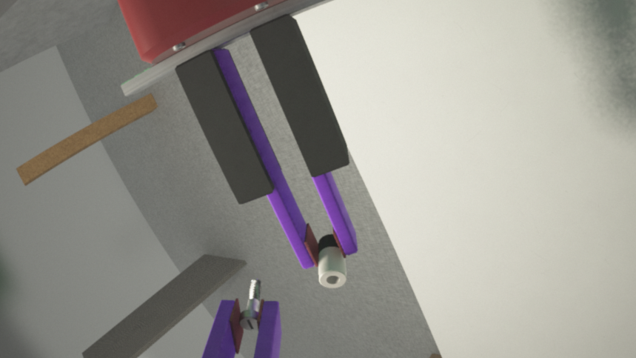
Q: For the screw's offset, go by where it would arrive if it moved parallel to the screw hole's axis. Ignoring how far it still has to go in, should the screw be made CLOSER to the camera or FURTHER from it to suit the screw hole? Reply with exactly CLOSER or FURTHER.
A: CLOSER
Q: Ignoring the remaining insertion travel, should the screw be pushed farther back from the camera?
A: No.
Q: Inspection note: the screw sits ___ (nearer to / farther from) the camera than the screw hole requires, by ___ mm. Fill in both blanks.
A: Farther from, 3.6 mm
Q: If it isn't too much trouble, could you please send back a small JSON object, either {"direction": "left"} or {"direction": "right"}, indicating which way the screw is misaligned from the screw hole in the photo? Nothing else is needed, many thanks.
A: {"direction": "left"}
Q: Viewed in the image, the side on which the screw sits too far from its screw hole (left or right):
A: Left
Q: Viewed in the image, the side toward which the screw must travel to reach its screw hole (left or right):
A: Right
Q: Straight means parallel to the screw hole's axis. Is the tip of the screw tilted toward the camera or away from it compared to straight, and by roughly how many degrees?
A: Away from the camera, 4°
